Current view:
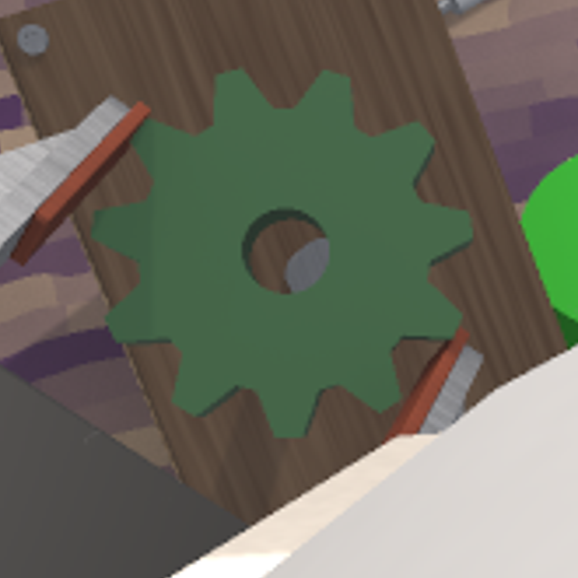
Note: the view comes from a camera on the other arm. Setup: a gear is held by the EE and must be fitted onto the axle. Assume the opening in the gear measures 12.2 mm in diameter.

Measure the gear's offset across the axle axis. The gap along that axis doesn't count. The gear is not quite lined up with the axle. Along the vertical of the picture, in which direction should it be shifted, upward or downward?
Downward
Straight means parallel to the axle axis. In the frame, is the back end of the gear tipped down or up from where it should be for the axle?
up
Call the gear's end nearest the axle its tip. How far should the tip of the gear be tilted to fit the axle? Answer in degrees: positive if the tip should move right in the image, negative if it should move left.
-5°
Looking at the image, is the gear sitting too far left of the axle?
Yes
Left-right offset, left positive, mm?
5.4 mm
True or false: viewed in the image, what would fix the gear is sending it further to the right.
True
